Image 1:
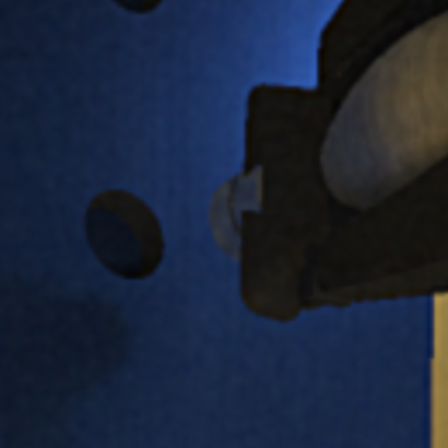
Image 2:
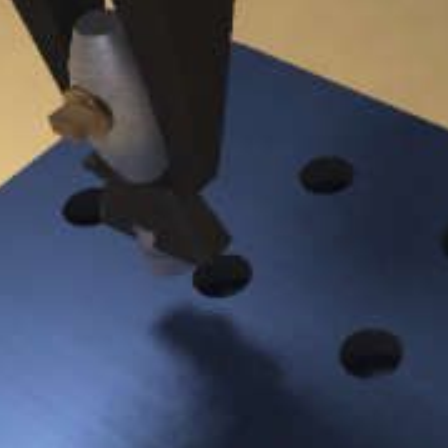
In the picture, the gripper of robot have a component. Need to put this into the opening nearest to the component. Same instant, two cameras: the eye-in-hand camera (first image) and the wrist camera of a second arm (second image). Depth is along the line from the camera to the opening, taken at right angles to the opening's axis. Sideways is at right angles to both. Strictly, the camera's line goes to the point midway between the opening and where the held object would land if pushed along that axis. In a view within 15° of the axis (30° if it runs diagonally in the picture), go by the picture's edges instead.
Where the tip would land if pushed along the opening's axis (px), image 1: (189, 256)
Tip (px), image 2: (174, 258)
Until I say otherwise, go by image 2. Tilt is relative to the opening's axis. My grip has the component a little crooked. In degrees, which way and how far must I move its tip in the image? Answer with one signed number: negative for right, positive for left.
3°
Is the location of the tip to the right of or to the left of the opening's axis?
Left
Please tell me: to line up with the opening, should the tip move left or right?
Right
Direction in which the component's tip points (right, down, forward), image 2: [0.10, 0.74, 0.67]
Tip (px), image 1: (241, 223)
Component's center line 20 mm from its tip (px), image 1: (352, 166)
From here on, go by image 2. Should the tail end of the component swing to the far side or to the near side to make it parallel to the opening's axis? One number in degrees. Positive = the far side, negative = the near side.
-3
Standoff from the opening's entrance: 12 mm
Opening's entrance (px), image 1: (125, 234)
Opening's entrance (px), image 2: (222, 275)
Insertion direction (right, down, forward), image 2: [0.04, 0.72, 0.69]
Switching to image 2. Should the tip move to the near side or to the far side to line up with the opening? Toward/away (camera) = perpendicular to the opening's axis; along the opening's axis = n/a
Far side
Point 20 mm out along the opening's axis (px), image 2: (204, 193)
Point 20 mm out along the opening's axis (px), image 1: (209, 169)
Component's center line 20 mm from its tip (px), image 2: (144, 165)
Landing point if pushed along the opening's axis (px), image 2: (186, 306)
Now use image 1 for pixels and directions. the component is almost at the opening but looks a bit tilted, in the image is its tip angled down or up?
its tip is angled up.
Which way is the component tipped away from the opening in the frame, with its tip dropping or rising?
rising
